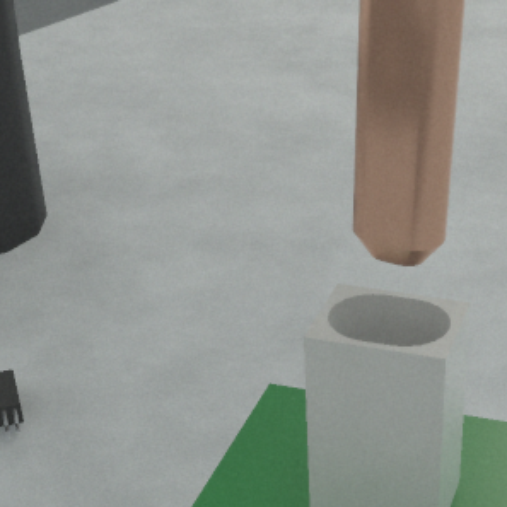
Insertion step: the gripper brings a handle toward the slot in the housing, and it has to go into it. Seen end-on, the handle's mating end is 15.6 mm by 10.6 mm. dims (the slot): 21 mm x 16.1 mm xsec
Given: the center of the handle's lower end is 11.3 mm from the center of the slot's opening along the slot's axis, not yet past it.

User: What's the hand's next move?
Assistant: Twist the handle 9 degrees anticlockwise, as seen from its top. Then slide it straight in.
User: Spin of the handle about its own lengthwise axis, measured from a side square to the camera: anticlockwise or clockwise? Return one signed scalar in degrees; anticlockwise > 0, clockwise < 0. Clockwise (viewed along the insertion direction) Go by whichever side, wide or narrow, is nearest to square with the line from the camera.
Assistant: -22
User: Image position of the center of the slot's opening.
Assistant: [389, 319]
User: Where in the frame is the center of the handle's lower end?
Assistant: [397, 255]
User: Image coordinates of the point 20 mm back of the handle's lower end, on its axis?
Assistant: [404, 136]
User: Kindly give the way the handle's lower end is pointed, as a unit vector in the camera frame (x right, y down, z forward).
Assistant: [-0.05, 0.78, 0.62]
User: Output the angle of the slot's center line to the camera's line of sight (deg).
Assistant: 60
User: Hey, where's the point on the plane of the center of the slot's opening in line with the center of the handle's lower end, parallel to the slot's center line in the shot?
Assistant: [396, 315]
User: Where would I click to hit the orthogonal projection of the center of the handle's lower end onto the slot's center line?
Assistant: [390, 258]
